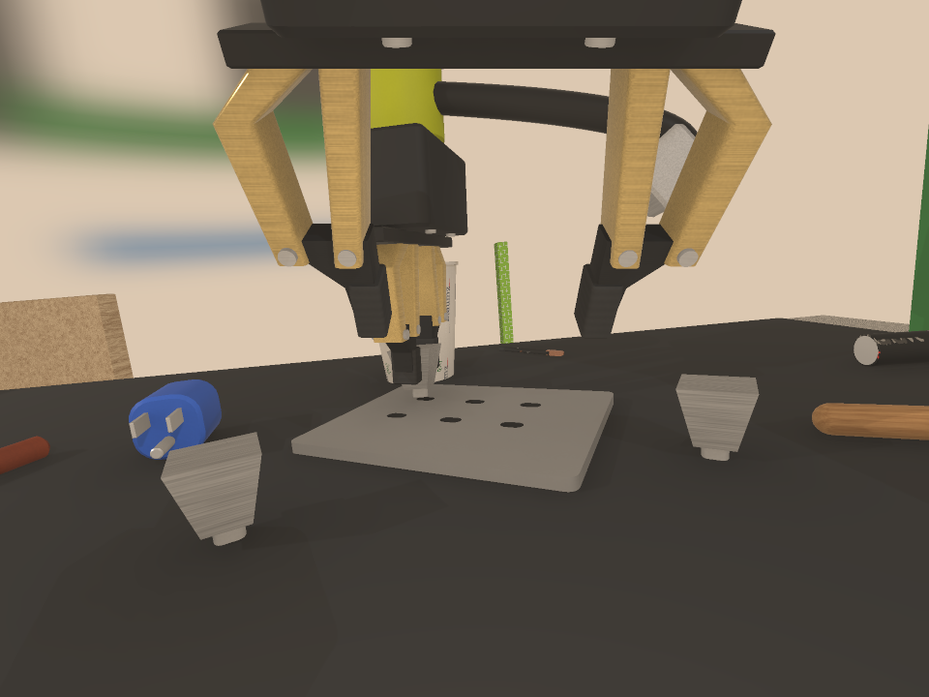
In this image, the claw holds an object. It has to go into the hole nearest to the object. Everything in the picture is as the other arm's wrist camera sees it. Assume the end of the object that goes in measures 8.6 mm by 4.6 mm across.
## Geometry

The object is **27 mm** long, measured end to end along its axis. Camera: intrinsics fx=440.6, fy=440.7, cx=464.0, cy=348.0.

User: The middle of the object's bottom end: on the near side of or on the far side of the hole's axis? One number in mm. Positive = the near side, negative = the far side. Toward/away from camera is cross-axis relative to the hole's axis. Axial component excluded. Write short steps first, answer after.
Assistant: Leading end at (420,396), hole at (425,398)
Gap along the axis ≈ 1.1 mm
Pushed straight in, it lands at (420,398)
Its miss has a component of 0.9 px to the far side
Scale that way ≈ 0.51 px/mm
Offset = 0.9 / 0.51 = 1.8 mm
=> -1.8
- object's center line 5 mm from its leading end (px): (419,387)
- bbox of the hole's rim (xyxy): [416, 397, 433, 400]
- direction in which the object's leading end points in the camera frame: [0.10, 0.99, 0.12]
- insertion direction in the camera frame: [0.08, 0.98, 0.17]
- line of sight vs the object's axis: 77°
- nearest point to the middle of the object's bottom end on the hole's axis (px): (425,396)
